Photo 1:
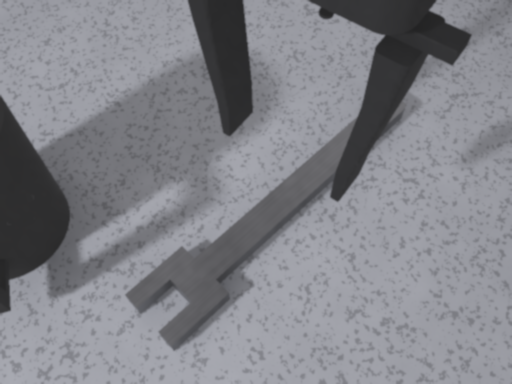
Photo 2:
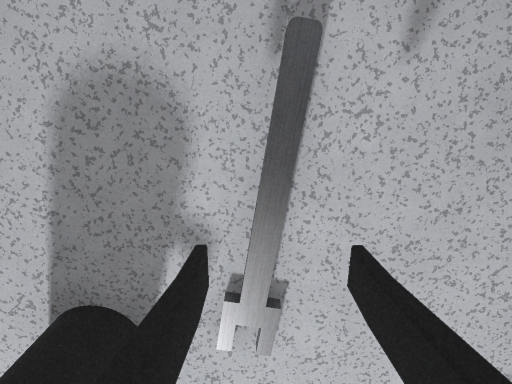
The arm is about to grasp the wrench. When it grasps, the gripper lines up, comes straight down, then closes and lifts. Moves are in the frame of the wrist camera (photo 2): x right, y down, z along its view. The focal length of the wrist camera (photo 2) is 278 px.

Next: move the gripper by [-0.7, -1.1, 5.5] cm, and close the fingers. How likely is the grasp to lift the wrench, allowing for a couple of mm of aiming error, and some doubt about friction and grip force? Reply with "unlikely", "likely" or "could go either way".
likely
